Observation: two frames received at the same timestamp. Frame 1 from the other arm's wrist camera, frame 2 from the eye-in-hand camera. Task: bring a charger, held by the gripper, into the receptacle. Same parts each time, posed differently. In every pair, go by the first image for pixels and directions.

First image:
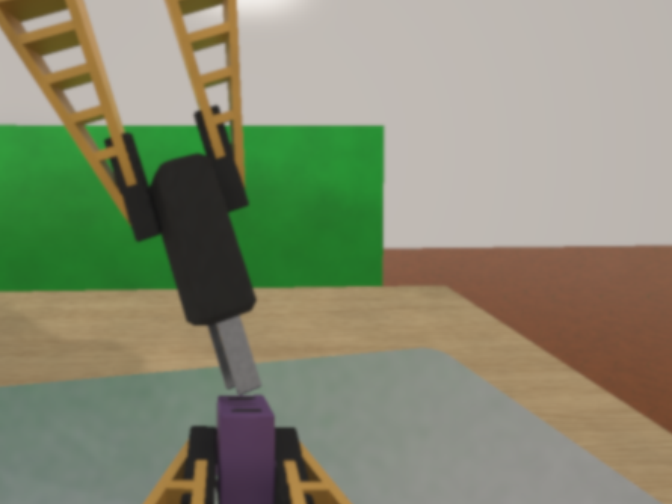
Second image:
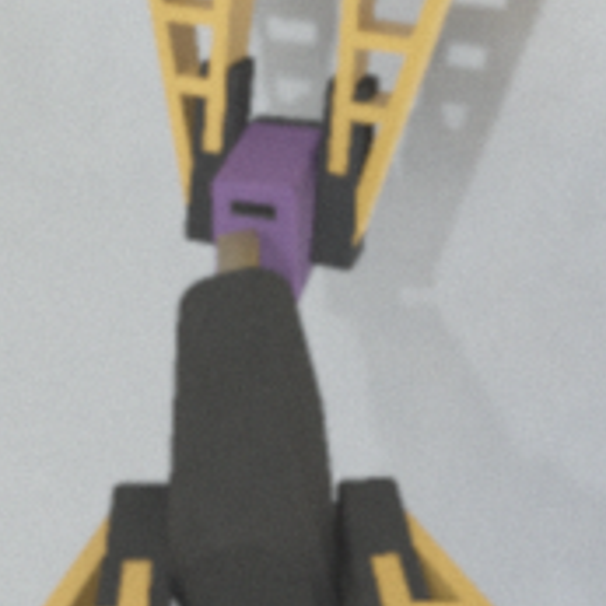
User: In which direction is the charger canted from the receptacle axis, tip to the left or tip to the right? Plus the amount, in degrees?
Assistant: right, 19°
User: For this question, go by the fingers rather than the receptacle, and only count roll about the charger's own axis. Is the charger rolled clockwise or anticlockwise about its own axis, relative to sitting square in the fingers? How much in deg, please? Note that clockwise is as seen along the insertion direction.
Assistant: anticlockwise, 14°
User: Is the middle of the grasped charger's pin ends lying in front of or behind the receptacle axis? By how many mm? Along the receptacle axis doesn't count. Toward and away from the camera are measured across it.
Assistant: behind, 1.6 mm
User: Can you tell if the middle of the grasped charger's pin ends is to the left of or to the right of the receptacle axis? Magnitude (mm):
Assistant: left, 0.1 mm

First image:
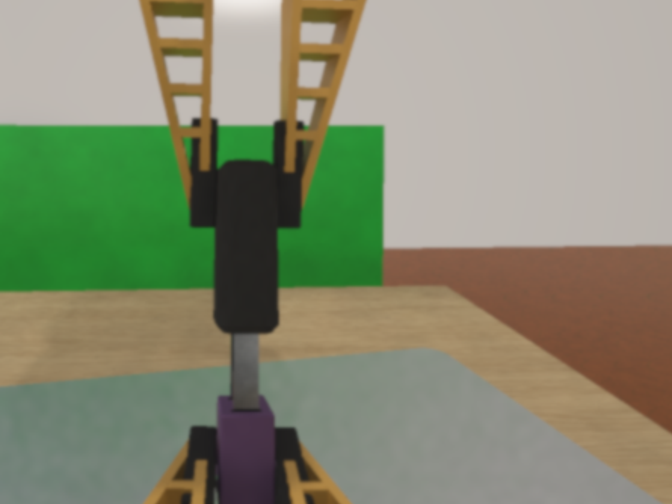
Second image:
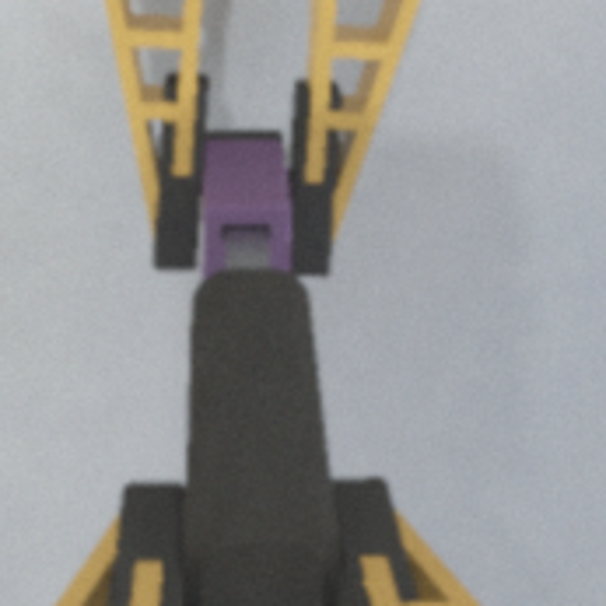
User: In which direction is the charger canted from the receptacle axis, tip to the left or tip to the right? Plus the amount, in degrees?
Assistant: 0°
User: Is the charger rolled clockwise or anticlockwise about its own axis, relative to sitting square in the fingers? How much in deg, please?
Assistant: 0°
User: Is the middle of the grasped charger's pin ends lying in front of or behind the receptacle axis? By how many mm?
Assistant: 0.0 mm
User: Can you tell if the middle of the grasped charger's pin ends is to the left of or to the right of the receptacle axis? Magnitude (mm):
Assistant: 0.0 mm
